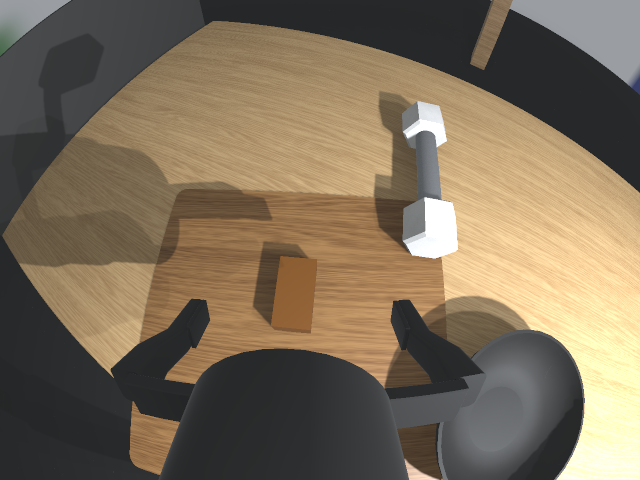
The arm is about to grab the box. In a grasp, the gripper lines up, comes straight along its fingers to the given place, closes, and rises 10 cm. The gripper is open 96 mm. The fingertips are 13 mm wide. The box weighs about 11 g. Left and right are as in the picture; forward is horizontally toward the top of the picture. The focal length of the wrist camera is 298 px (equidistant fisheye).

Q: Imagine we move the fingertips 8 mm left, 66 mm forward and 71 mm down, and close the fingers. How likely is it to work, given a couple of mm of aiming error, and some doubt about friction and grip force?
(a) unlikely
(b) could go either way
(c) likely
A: a

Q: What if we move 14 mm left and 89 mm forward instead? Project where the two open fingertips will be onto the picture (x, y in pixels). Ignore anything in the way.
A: (210, 173) and (356, 171)

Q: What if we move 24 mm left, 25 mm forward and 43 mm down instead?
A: (200, 285) and (338, 287)
